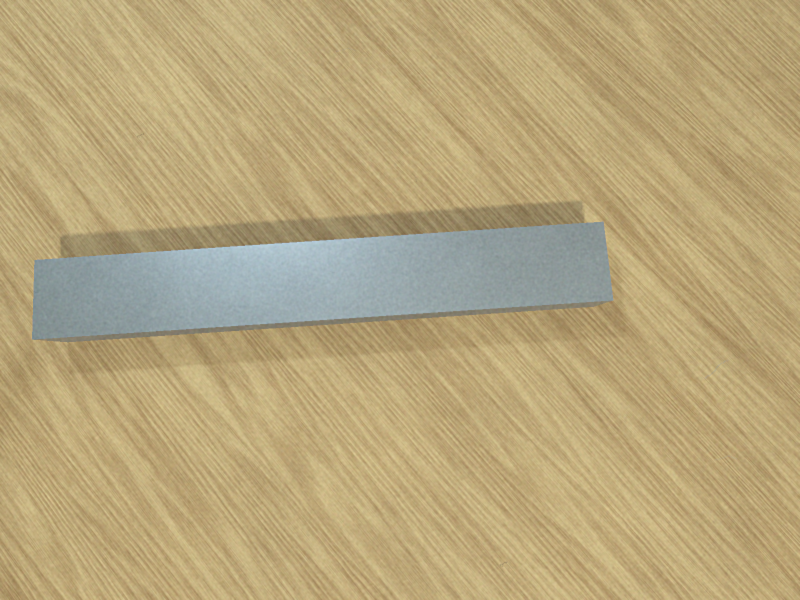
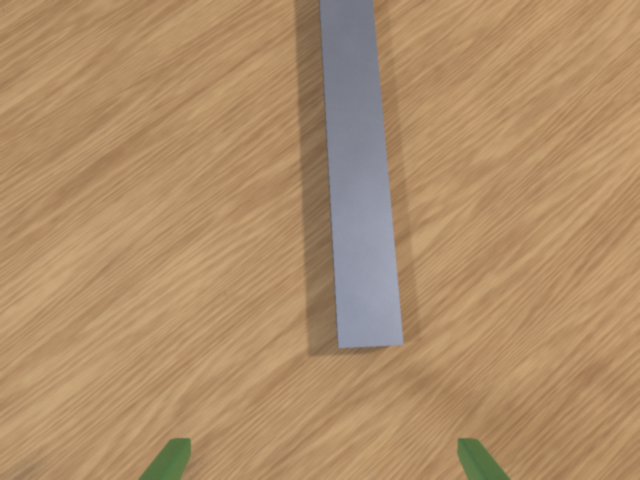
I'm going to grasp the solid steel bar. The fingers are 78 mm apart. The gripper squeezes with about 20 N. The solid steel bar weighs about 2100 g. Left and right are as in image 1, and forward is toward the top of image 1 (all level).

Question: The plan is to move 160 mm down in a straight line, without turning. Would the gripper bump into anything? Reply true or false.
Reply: true
